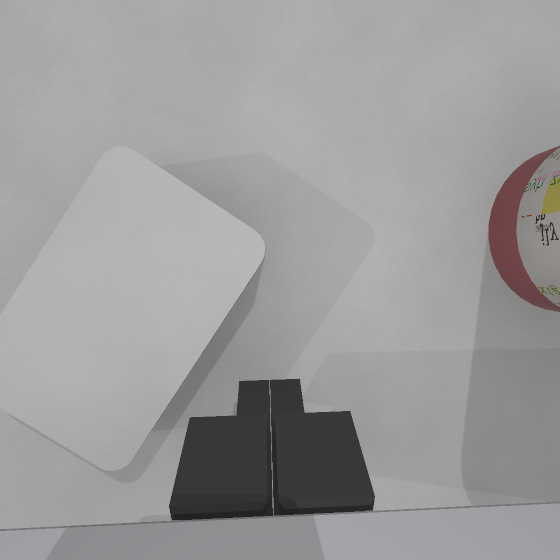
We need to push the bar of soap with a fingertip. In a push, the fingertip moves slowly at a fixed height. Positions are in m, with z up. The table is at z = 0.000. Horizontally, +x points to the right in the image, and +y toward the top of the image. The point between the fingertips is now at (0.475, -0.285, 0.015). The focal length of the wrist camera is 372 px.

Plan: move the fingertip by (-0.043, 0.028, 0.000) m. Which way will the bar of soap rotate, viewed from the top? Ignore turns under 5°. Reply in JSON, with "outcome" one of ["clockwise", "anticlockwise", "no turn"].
{"outcome": "no turn"}

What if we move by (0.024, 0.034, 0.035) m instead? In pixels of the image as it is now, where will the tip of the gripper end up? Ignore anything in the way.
(380, 302)

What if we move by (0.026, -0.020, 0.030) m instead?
(381, 524)

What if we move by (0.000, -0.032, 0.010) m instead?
(270, 518)
